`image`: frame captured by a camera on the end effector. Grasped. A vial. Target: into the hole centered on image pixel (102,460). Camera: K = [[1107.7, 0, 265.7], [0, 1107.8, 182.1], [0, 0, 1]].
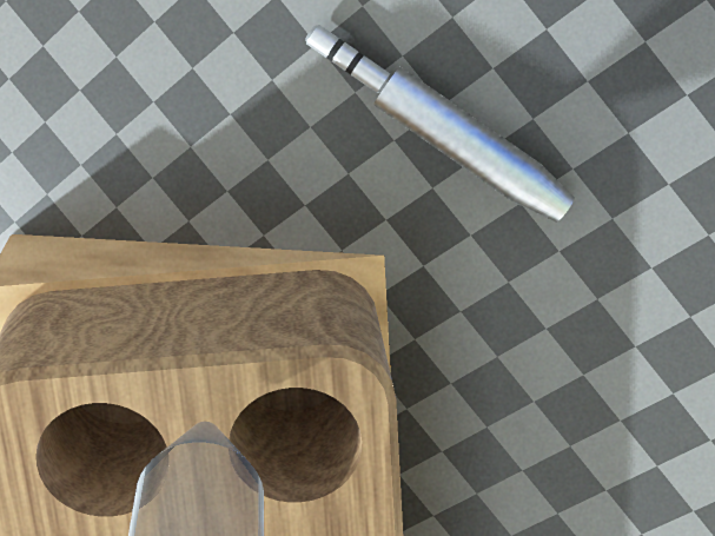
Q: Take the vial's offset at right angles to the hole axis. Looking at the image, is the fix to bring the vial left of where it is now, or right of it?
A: The fix is to bring it left.
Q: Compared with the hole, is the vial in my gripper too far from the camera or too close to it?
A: It's too close to the camera.
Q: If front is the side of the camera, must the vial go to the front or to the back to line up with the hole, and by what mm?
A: To the back, 9.3 mm.
